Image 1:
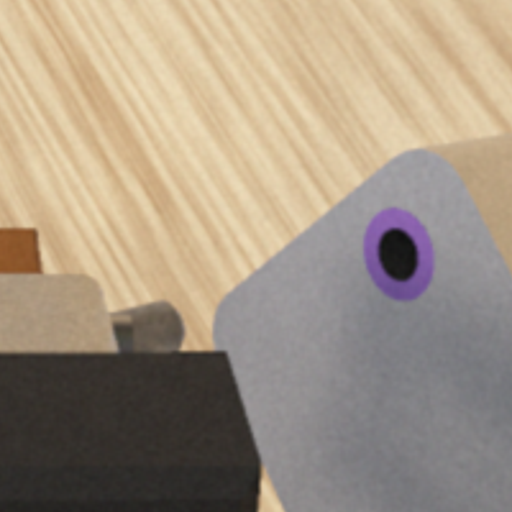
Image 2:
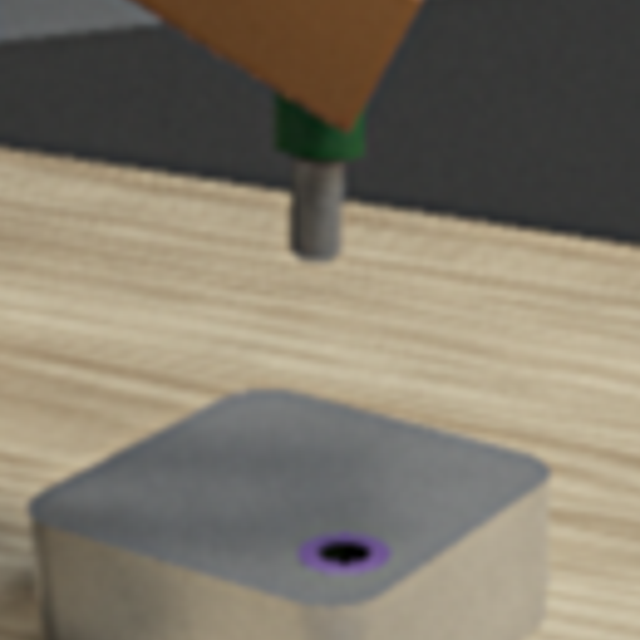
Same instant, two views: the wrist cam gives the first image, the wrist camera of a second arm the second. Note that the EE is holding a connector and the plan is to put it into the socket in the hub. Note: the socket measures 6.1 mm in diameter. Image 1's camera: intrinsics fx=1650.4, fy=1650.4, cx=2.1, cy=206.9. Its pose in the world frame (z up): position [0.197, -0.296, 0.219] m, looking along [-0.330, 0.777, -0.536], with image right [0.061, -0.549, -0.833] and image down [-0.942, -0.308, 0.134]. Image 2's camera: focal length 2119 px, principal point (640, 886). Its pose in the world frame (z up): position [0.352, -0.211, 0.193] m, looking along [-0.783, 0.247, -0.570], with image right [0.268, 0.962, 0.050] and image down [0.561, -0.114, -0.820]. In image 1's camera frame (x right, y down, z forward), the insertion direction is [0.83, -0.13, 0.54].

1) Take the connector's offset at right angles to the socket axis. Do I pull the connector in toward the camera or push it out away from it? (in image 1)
Push it out away from the camera, 0.9 mm.
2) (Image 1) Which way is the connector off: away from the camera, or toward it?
toward
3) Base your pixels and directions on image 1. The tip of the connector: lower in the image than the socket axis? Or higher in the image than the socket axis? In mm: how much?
2.3 mm lower
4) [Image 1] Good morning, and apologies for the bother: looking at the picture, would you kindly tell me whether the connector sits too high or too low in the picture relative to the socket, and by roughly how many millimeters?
Too low, by 2.3 mm
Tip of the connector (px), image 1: (174, 325)
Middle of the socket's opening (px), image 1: (398, 254)
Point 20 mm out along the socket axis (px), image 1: (262, 283)
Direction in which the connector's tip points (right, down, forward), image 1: [0.88, -0.18, 0.45]
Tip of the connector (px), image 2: (314, 259)
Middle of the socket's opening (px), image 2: (344, 553)
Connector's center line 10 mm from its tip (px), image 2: (317, 160)
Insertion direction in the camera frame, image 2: [-0.05, 0.82, 0.57]
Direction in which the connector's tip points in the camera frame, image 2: [-0.11, 0.87, 0.49]
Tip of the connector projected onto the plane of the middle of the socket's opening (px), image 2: (325, 548)
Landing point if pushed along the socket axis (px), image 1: (408, 273)
